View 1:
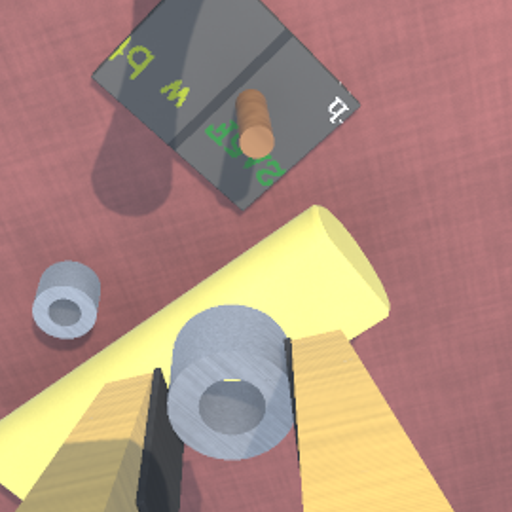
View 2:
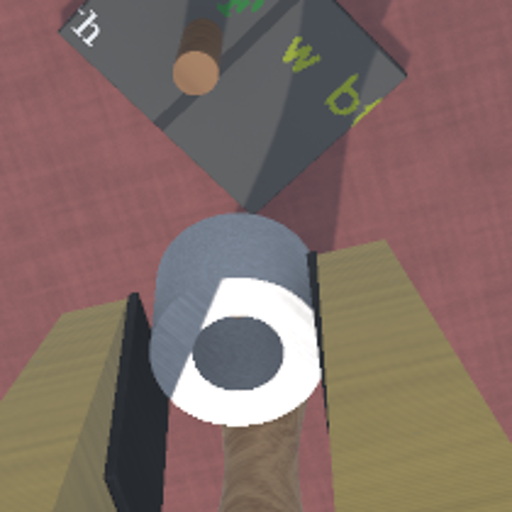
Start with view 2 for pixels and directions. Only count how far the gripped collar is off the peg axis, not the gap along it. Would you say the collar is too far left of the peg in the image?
No

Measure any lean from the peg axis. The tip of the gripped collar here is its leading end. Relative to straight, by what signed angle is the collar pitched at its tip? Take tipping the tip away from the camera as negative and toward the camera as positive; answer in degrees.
+5°

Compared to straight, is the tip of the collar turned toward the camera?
Yes
